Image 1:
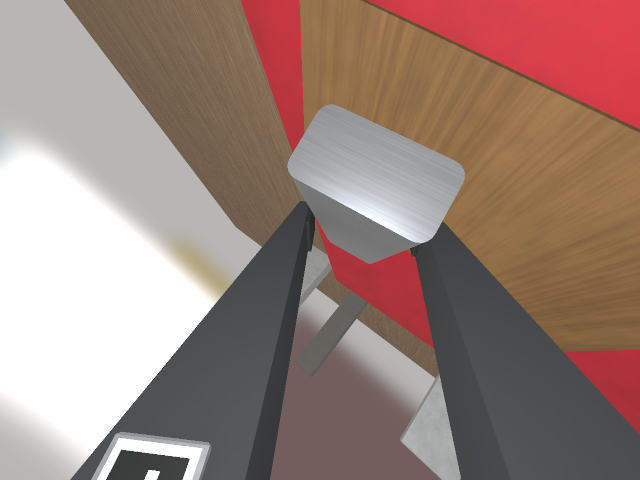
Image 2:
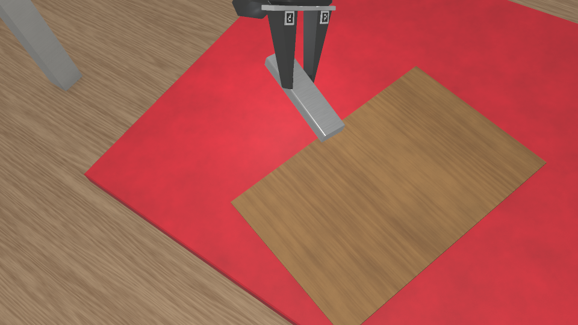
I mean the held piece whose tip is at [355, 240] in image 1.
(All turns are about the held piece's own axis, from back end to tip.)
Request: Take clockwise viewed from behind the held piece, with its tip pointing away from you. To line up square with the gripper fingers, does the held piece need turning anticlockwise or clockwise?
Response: anticlockwise

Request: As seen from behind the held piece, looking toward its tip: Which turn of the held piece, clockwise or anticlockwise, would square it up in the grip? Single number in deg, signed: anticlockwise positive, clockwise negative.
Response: 27

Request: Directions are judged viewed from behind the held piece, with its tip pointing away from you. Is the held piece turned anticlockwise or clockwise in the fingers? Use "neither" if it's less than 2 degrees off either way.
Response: clockwise

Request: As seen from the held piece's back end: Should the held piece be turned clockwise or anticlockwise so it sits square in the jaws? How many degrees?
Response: 27 degrees anticlockwise
